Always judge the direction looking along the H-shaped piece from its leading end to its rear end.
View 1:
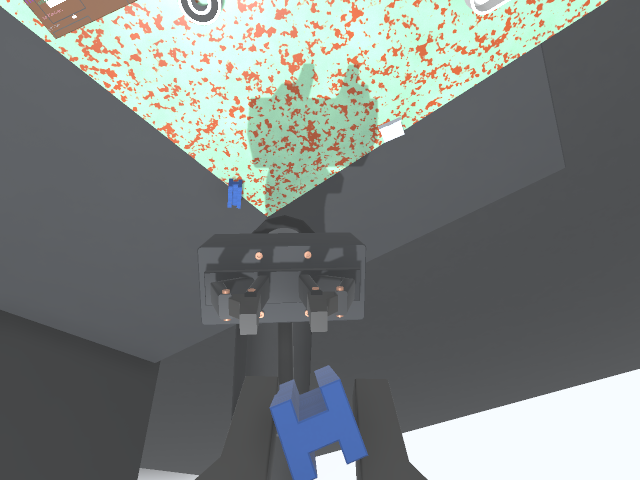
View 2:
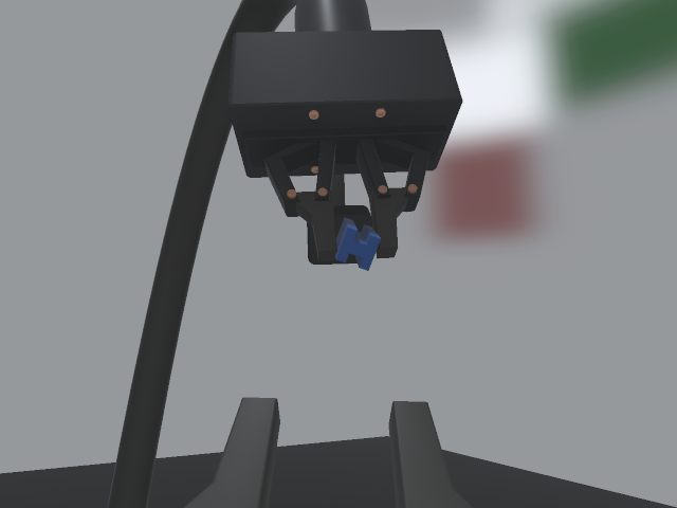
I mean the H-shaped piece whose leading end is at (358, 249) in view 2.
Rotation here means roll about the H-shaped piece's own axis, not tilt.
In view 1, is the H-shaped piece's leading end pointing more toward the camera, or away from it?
Away

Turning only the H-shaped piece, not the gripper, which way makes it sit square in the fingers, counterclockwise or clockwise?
Counterclockwise
